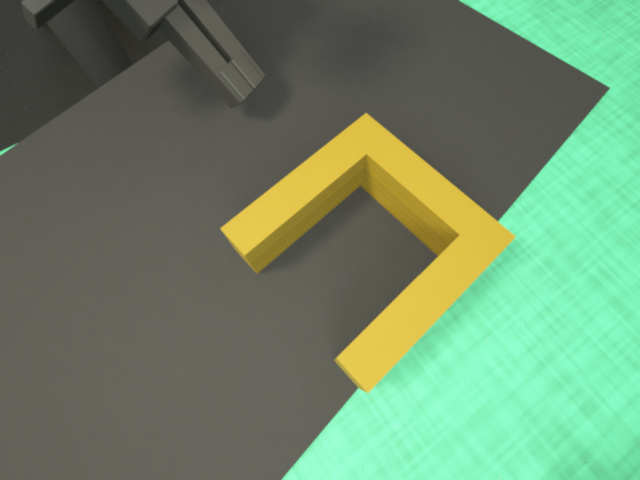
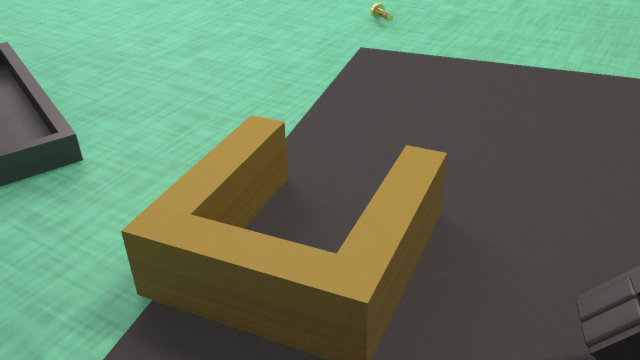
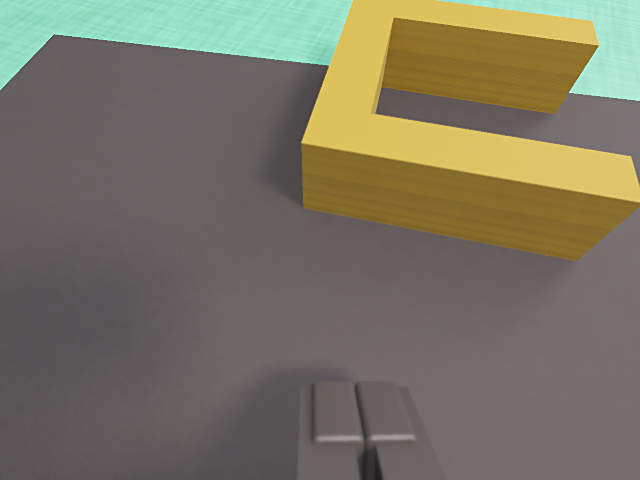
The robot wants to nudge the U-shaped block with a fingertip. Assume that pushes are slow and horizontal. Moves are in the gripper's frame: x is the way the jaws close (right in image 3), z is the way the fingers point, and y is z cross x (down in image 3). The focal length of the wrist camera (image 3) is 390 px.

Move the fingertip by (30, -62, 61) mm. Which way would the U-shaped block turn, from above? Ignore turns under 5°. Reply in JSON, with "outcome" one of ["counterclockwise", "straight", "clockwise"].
{"outcome": "straight"}

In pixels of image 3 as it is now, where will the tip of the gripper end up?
(420, 151)

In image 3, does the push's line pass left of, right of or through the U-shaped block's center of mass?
Through it
